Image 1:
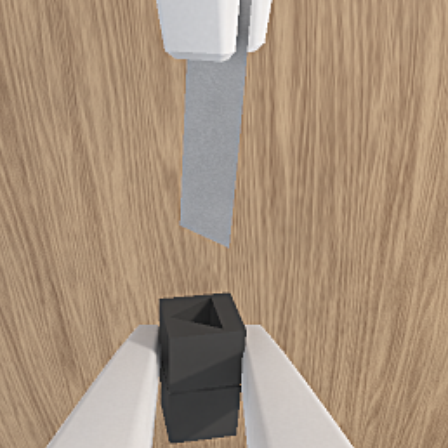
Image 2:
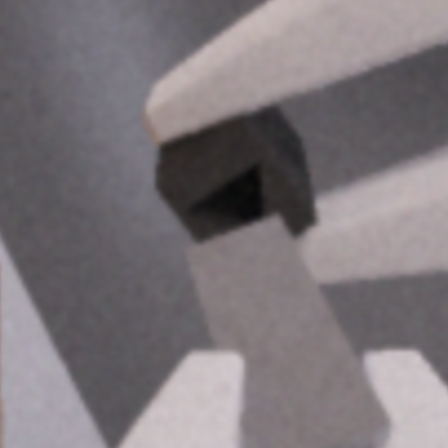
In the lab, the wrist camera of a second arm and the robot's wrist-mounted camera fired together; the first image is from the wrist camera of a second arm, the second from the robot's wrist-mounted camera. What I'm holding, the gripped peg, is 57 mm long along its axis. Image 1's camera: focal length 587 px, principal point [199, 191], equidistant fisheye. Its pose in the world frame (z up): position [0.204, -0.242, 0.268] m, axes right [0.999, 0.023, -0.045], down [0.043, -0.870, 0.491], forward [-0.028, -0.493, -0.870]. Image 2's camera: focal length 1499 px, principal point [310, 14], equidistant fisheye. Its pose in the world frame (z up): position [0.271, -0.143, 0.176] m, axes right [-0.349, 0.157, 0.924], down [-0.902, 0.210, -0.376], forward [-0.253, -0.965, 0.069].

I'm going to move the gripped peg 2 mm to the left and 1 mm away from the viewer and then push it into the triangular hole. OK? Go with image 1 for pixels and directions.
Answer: Not yet. Tilt the gripped peg's back end 8° away from the viewer, pivoting on its tip. Roll it 17° anticlockwise, as seen from its back end. Then make that move, and slide it straight in.
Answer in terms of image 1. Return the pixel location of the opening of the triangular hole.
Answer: [201, 314]
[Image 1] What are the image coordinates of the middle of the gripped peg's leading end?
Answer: [213, 228]
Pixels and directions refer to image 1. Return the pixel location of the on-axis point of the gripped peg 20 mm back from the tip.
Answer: [220, 139]
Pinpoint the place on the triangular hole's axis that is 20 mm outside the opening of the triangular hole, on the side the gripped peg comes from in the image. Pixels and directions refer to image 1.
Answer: [204, 233]
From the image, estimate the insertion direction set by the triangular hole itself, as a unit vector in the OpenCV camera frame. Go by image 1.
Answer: [-0.03, 0.91, 0.41]
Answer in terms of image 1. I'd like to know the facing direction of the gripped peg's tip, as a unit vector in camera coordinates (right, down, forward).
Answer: [-0.05, 0.85, 0.52]
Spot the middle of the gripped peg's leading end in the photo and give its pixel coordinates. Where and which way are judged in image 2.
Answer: [240, 257]
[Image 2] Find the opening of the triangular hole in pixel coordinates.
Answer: [236, 206]
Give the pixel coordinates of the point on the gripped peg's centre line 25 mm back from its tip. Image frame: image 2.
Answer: [274, 337]
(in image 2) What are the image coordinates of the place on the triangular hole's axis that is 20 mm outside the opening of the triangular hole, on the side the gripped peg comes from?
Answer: [240, 267]
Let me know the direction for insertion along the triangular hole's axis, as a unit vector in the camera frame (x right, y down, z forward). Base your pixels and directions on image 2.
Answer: [-0.07, -0.25, 0.97]
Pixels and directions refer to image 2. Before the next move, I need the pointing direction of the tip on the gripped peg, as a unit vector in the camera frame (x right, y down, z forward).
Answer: [-0.18, -0.17, 0.97]
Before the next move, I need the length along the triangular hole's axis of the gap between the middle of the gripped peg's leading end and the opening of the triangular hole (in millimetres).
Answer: 22
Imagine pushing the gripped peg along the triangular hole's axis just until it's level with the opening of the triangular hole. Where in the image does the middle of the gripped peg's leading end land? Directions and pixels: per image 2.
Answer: [236, 191]
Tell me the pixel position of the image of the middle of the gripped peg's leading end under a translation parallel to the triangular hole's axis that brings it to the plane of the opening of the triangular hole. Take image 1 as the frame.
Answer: [209, 316]
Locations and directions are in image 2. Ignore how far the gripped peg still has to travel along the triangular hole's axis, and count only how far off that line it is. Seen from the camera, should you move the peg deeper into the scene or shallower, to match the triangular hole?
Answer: Deeper
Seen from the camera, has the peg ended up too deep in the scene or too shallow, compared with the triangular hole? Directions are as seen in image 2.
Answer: Too shallow
